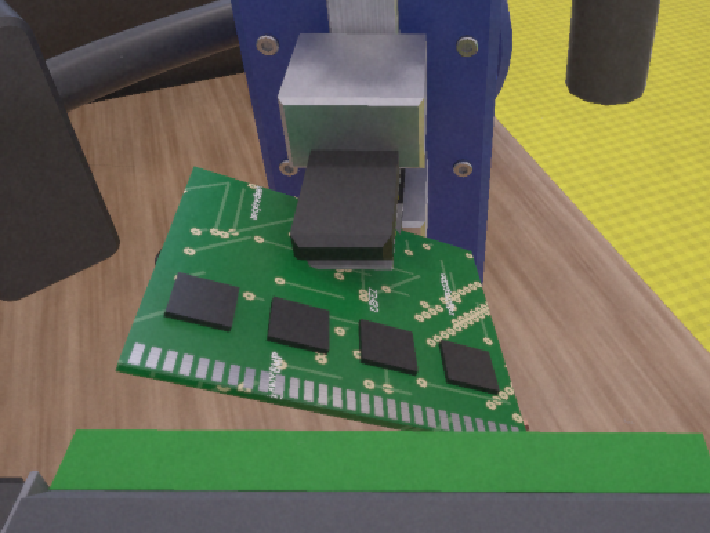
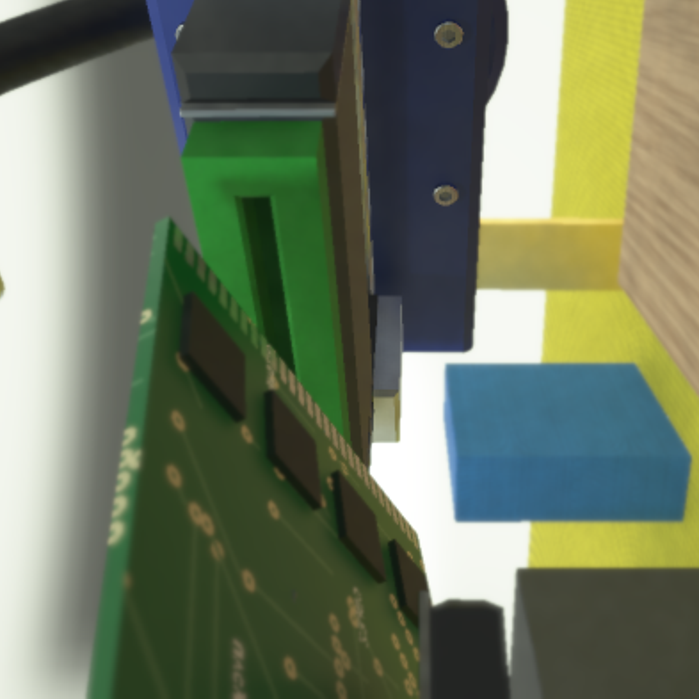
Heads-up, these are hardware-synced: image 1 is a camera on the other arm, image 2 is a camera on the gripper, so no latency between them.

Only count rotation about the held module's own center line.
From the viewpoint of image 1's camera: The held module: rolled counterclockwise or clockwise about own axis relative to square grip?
Clockwise
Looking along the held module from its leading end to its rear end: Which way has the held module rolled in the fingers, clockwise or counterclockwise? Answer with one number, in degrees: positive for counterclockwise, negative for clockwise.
-25
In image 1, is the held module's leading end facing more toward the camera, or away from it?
Toward
